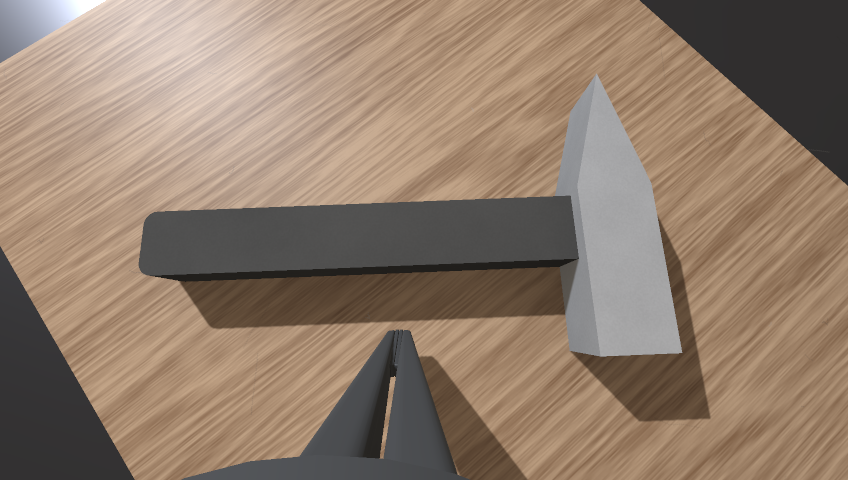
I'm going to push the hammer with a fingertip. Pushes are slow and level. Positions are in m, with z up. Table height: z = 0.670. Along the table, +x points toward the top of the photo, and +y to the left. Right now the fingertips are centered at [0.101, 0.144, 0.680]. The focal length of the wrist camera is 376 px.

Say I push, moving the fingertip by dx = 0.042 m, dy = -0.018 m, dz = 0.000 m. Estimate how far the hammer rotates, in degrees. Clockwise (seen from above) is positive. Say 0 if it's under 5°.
15
